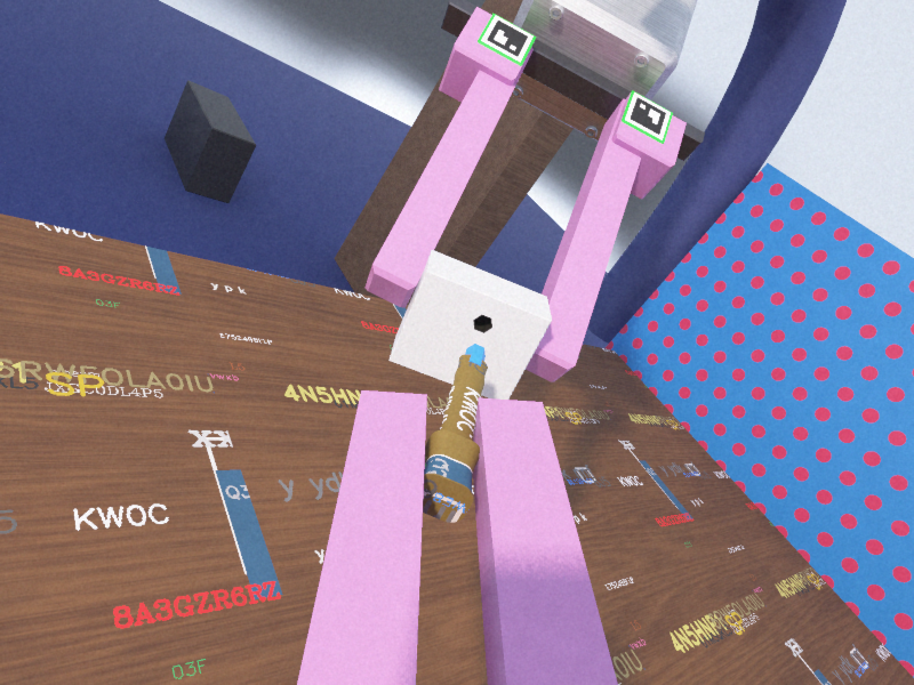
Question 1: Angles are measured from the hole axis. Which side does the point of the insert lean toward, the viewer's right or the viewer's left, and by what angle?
The viewer's right, 6°
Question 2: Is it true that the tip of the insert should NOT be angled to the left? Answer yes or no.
no
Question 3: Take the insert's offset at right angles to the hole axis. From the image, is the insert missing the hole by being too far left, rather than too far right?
Yes
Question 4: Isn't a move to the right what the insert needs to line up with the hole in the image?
Yes
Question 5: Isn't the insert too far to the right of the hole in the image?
No
